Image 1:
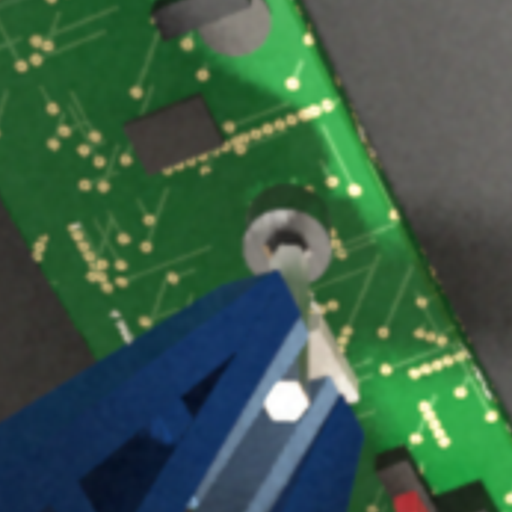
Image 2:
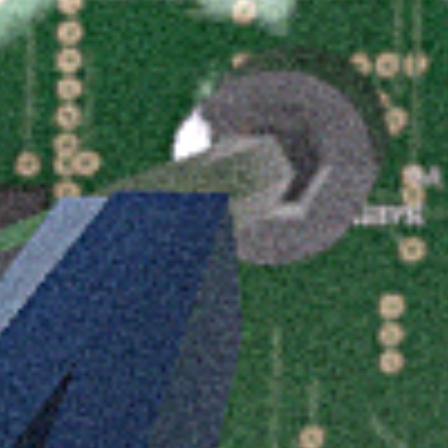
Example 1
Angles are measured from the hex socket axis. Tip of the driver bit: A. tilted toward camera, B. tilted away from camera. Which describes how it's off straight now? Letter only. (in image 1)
B
